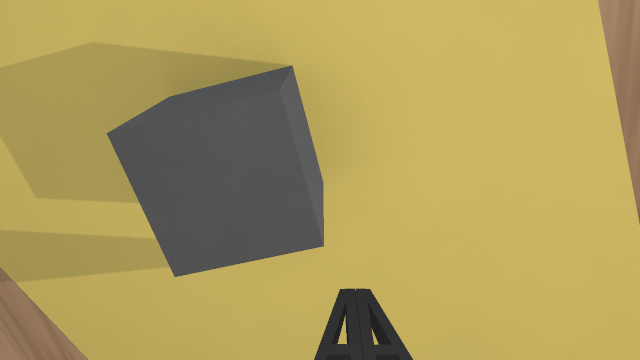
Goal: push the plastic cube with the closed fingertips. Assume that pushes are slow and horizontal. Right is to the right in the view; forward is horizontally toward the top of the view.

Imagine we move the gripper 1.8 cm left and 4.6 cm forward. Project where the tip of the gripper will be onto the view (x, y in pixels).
(299, 171)

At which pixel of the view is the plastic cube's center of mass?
(238, 163)

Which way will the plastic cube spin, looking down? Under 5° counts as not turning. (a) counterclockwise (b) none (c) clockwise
a

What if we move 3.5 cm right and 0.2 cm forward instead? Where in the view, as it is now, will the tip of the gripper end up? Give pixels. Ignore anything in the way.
(457, 290)

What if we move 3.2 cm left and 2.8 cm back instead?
(266, 354)
